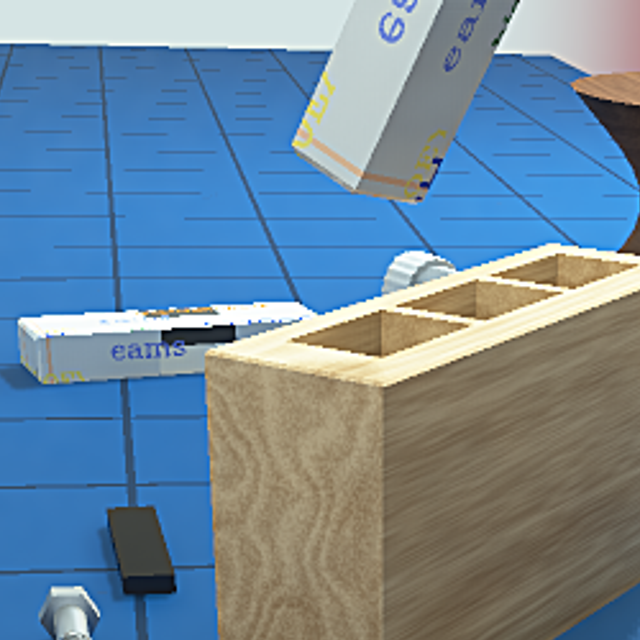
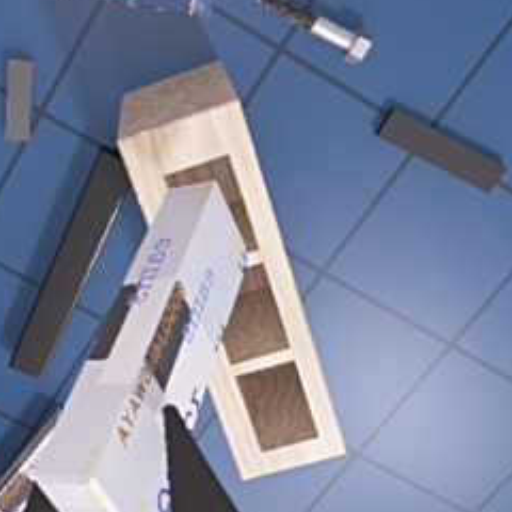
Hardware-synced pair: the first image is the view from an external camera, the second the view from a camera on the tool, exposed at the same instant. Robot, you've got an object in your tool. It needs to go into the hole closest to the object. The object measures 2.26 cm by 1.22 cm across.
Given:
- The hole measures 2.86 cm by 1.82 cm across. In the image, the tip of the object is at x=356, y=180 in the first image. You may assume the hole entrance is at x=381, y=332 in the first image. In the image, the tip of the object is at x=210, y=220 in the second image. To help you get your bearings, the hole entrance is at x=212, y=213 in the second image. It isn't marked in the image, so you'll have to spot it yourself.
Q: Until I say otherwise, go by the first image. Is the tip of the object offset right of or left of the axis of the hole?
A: Left
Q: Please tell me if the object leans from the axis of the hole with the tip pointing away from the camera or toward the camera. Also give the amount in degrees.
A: Away, 2°
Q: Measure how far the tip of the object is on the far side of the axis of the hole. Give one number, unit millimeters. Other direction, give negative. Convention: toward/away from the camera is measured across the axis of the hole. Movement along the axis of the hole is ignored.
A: -6
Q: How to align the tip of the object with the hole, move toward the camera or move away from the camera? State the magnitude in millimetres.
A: Away, 6 mm
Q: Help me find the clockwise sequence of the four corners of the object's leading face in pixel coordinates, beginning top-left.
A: x=296, y=154, x=362, y=168, x=413, y=203, x=350, y=192
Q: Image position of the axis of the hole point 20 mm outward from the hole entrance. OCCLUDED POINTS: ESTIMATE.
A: x=381, y=199
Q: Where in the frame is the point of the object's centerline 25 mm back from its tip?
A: x=432, y=16
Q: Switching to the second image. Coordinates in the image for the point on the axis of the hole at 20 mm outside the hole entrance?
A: x=217, y=241
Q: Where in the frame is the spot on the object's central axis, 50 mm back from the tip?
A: x=146, y=380
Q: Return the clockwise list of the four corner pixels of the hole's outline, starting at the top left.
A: x=162, y=175, x=229, y=153, x=260, y=249, x=196, y=269
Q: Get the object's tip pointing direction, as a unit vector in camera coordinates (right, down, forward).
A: [0.34, -0.65, 0.68]
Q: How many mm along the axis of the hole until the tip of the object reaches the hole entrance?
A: 24 mm
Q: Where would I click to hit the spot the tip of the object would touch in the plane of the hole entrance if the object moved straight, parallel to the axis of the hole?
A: x=204, y=189
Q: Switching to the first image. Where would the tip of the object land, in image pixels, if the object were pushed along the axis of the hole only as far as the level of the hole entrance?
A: x=357, y=340
